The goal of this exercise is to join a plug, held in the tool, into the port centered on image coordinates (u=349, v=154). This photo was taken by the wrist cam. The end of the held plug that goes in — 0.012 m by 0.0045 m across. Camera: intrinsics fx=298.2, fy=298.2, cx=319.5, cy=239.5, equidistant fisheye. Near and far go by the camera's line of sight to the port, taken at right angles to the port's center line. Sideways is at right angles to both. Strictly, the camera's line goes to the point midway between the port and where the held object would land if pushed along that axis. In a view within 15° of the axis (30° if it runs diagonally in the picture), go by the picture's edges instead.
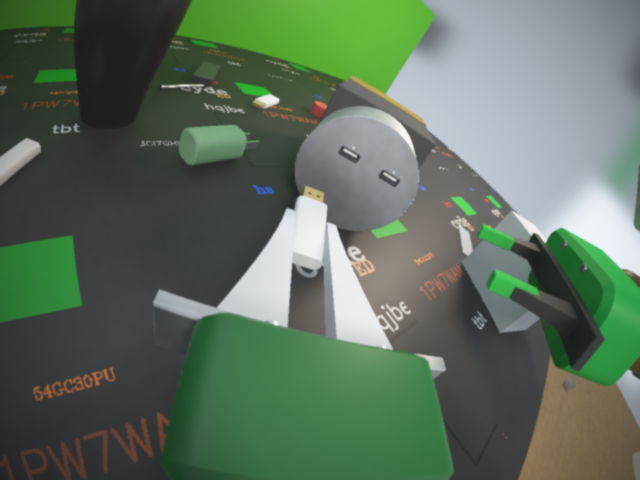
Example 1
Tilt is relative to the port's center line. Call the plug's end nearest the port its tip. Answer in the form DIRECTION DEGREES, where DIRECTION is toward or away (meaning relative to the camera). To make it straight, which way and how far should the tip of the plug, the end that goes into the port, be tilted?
away 7
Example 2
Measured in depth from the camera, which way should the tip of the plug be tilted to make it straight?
Away from the camera
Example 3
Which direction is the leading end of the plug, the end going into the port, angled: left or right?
left
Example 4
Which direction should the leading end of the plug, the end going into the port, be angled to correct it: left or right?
right
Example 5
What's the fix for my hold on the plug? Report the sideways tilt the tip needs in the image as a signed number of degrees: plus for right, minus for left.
11°
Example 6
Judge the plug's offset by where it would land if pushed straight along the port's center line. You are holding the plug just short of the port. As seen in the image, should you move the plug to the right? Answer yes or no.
Yes
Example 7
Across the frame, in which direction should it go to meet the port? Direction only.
right
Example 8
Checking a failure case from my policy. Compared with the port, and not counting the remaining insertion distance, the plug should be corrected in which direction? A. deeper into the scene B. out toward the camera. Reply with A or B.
B
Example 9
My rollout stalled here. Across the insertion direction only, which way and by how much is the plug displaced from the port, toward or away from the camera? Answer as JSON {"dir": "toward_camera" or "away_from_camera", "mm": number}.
{"dir": "away_from_camera", "mm": 21}
